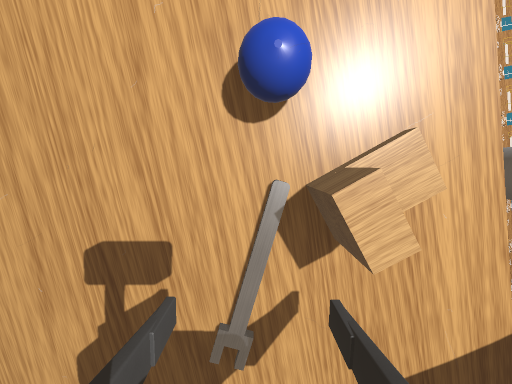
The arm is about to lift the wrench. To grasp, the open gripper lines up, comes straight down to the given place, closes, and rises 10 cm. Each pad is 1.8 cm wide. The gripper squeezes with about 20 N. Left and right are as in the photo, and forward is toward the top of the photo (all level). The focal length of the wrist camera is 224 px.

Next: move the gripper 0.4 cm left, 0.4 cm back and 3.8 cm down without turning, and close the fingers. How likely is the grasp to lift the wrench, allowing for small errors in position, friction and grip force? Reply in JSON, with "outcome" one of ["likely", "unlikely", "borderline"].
{"outcome": "likely"}

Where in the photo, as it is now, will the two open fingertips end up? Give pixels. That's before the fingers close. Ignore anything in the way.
[186, 286] and [310, 288]

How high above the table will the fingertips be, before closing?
0.5 cm

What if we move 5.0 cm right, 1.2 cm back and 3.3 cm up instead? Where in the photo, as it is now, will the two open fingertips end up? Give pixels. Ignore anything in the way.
[244, 367] and [434, 370]

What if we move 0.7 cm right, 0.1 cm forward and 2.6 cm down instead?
[195, 289] and [326, 291]

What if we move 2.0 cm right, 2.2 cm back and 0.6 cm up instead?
[203, 345] and [360, 347]

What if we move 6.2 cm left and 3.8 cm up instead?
[34, 356] and [236, 359]
